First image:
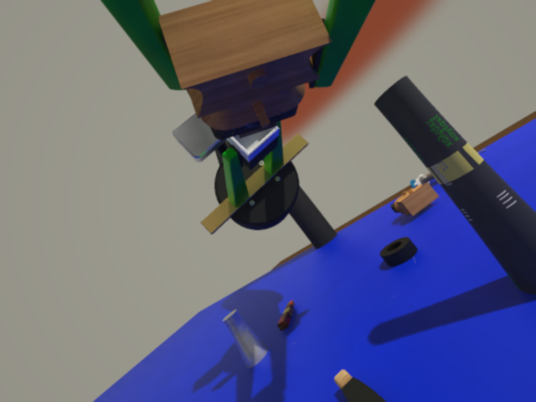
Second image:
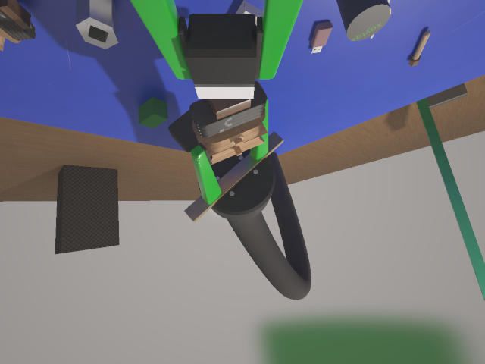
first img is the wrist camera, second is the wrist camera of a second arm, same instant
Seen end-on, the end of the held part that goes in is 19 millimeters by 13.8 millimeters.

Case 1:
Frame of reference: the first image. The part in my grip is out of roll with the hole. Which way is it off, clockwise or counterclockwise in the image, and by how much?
Clockwise, by 24.5°.
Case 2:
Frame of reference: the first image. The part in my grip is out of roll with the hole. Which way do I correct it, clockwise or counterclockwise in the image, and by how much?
Counterclockwise, by 24.5°.
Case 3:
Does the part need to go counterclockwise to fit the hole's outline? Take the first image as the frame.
Yes
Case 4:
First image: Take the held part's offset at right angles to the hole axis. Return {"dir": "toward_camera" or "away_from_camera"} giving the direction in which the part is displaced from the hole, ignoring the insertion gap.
{"dir": "toward_camera"}
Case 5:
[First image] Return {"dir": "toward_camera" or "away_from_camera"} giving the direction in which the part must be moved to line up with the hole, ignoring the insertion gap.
{"dir": "away_from_camera"}
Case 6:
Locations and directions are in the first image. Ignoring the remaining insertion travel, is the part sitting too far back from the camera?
No.
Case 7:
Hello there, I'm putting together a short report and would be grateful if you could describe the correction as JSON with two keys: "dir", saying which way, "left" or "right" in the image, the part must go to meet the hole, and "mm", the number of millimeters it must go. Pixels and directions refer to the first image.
{"dir": "left", "mm": 1.2}
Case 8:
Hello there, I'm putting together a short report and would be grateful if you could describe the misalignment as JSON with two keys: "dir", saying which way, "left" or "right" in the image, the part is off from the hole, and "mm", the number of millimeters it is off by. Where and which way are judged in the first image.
{"dir": "right", "mm": 1.2}
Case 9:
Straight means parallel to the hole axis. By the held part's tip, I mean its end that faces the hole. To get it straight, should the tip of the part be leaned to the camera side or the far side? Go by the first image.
Lean it 1.8° to the camera side.
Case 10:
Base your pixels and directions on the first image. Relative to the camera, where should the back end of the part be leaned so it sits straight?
Away from the camera
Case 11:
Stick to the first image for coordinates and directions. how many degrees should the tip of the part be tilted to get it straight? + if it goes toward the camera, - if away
+1.8°
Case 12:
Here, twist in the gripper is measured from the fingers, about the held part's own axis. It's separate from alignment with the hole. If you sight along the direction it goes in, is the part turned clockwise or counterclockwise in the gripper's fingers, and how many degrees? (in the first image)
Counterclockwise, 19.2 degrees
